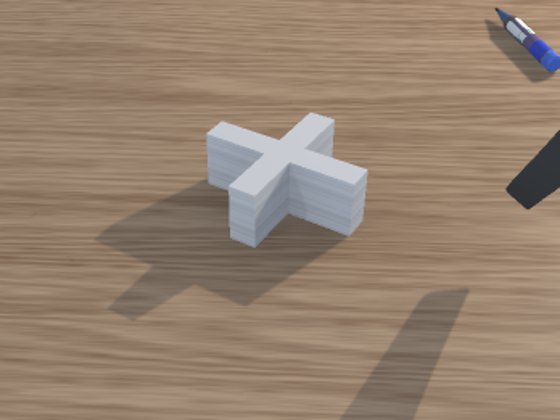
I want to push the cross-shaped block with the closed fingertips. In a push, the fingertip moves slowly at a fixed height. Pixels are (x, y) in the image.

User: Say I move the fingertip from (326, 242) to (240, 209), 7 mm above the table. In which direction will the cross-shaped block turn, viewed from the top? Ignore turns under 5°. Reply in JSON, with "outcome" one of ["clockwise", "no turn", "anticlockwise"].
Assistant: {"outcome": "clockwise"}
